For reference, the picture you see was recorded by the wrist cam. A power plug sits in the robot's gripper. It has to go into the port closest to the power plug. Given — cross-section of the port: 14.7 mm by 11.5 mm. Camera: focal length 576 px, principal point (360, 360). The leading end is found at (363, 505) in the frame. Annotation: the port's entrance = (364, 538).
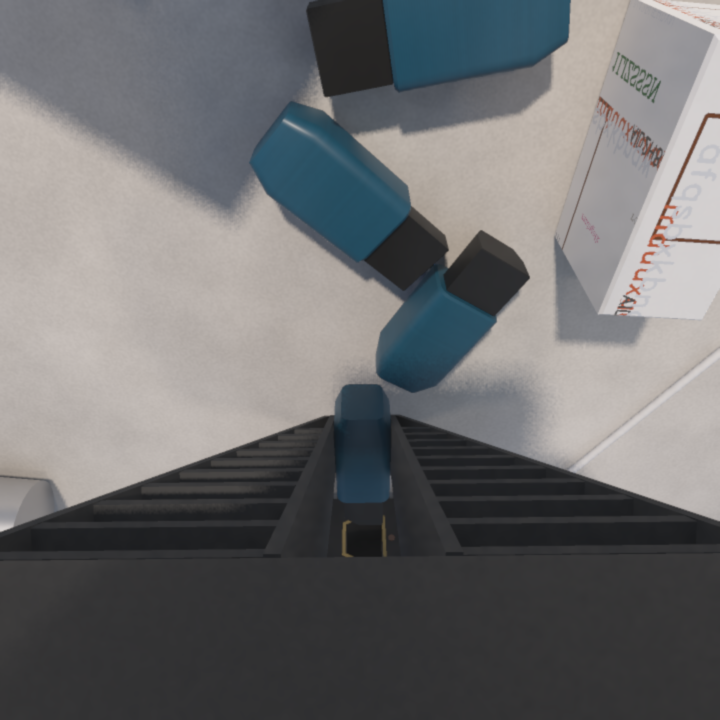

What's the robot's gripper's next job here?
It's lined up and straight, so slide it straight in.
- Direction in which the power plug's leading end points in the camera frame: [0.01, 0.76, 0.64]
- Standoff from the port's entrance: 1.72 cm
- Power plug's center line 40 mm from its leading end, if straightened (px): (362, 408)
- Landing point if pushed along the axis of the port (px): (363, 538)
